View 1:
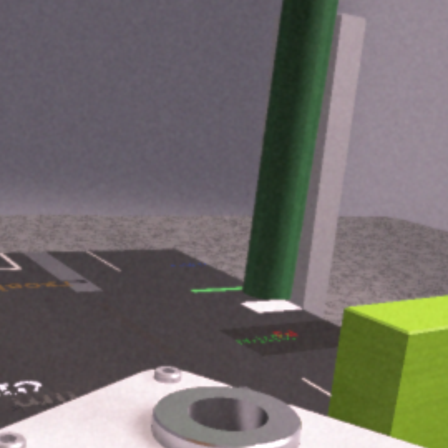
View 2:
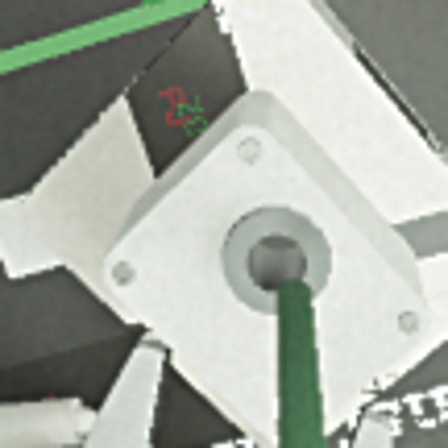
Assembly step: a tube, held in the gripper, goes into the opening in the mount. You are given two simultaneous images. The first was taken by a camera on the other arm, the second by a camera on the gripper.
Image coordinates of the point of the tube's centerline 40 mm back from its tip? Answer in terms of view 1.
(308, 12)
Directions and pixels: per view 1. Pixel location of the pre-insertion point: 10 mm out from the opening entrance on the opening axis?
(233, 355)
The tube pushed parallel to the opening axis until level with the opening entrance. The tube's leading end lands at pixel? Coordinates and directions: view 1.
(252, 412)
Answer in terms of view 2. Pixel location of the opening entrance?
(276, 264)
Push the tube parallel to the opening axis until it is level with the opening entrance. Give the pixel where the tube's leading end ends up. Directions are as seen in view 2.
(295, 264)
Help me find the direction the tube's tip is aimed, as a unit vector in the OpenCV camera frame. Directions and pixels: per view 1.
[-0.14, 0.93, 0.33]
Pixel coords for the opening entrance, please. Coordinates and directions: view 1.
(228, 413)
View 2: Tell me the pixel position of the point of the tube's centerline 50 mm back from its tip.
(300, 403)
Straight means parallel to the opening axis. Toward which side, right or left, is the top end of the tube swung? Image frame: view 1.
right
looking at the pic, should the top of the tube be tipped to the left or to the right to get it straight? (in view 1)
left
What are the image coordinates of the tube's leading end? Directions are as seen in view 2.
(294, 296)
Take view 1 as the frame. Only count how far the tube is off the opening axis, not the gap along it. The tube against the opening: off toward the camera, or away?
away
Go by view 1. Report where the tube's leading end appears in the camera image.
(266, 293)
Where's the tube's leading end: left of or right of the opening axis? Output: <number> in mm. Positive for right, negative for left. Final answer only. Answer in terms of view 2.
4.3
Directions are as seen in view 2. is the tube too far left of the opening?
no
